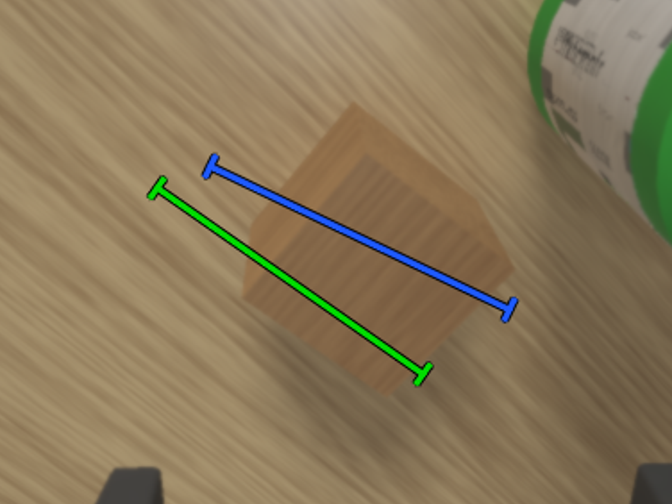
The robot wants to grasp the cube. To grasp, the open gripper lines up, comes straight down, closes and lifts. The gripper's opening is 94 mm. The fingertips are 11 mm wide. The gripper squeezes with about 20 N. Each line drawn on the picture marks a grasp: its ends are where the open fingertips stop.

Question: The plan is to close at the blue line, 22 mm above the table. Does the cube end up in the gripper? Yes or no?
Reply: Yes
